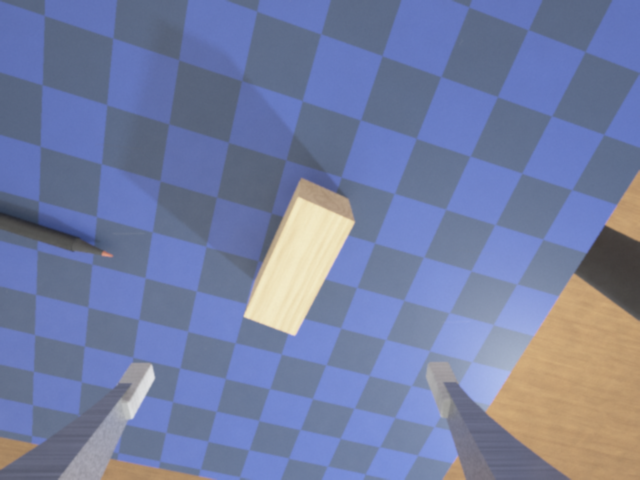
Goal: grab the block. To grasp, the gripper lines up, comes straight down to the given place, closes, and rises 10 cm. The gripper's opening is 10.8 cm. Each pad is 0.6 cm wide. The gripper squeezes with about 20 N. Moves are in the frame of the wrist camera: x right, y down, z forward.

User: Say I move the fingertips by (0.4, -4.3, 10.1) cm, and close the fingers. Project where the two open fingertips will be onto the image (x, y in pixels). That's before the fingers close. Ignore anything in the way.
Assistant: (226, 252) and (389, 252)

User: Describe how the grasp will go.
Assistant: It's held firmly, and lifts cleanly.

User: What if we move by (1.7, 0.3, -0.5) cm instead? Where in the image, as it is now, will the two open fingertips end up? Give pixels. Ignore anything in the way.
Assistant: (191, 383) and (473, 382)

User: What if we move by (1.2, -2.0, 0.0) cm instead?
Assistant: (184, 319) and (457, 318)

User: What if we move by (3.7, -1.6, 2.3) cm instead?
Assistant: (256, 318) and (491, 318)

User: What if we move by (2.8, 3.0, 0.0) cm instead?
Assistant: (223, 446) and (496, 445)
